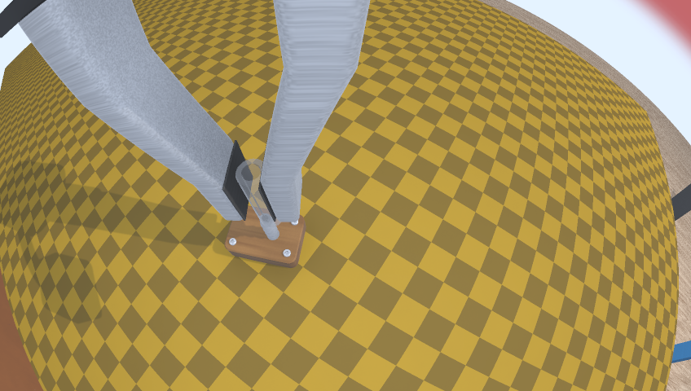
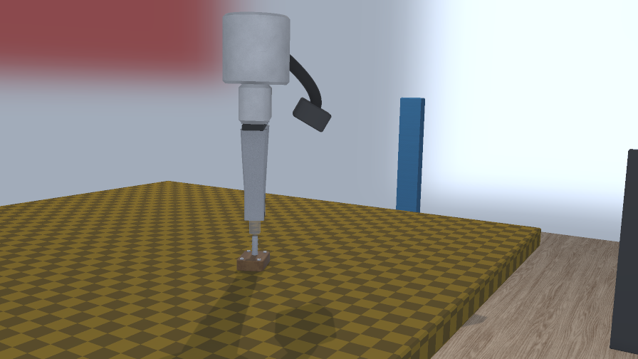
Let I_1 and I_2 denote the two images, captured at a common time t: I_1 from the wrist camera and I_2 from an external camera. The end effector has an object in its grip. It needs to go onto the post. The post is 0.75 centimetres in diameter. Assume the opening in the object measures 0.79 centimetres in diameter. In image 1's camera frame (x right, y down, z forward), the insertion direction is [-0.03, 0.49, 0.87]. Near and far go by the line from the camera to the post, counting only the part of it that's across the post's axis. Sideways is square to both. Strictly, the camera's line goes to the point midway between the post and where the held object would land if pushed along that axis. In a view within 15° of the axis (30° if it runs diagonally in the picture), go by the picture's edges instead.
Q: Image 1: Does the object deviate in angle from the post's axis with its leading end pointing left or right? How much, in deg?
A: right, 1.1°
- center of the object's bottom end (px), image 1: (271, 215)
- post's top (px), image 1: (264, 218)
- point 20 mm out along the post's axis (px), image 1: (255, 199)
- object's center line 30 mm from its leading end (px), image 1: (256, 184)
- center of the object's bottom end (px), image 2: (254, 233)
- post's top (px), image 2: (254, 235)
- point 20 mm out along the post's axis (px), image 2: (255, 218)
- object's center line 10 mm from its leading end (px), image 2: (254, 225)
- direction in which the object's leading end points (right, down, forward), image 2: [-0.03, 0.99, 0.16]
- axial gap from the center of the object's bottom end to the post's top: 1.9 mm
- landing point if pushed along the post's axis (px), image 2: (254, 235)
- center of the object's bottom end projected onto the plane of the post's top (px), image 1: (272, 217)

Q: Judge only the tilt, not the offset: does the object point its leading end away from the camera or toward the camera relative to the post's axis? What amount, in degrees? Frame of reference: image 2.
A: away, 1.1°
